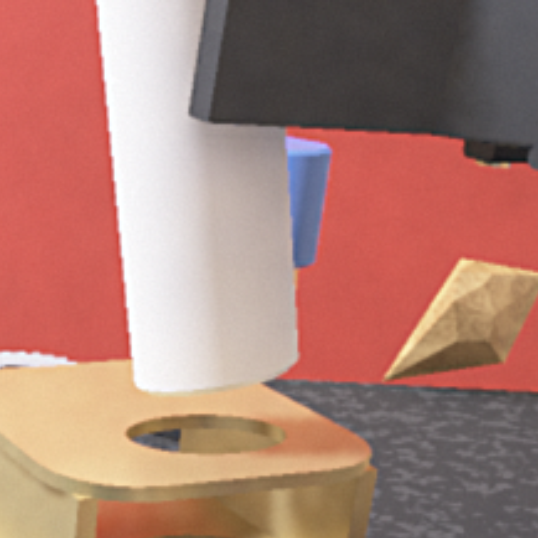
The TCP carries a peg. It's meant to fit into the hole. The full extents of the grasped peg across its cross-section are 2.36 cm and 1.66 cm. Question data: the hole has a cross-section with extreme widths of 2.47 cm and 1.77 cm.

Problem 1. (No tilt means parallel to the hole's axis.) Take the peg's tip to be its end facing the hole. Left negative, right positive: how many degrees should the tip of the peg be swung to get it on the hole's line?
-11.0°
